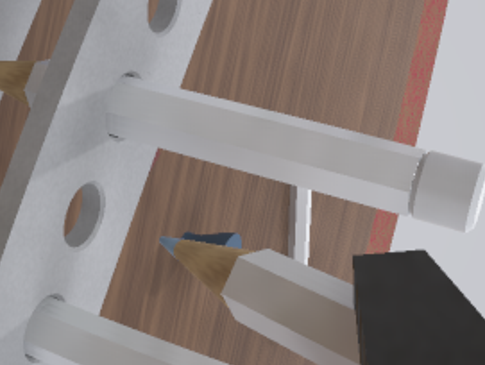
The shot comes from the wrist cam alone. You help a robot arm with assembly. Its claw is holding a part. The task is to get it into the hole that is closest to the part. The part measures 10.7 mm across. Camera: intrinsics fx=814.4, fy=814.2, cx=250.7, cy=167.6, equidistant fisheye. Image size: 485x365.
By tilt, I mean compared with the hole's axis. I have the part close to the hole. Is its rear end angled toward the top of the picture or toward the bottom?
Bottom
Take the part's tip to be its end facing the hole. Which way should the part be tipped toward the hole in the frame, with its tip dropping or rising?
dropping
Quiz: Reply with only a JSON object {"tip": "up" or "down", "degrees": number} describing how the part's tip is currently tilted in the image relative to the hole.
{"tip": "up", "degrees": 6}
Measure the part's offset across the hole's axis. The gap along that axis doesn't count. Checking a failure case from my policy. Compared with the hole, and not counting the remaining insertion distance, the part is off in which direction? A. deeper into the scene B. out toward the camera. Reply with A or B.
B
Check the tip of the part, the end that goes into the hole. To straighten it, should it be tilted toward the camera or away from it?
Toward the camera
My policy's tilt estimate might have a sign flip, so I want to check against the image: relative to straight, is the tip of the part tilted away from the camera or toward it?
The tip is tilted away from the camera.
